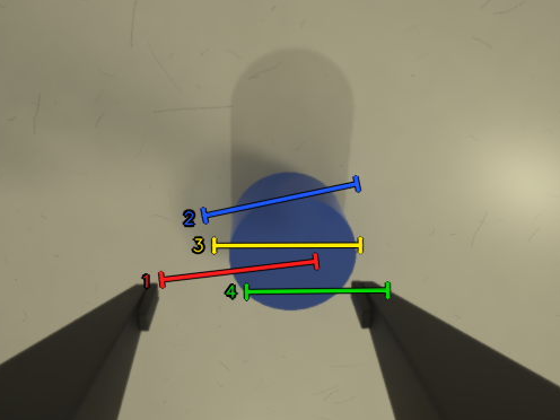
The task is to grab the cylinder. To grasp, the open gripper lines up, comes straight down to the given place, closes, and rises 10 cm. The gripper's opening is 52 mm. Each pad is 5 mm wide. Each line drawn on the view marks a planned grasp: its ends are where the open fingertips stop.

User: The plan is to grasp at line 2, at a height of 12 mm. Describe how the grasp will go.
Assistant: It slips out as the fingers close.
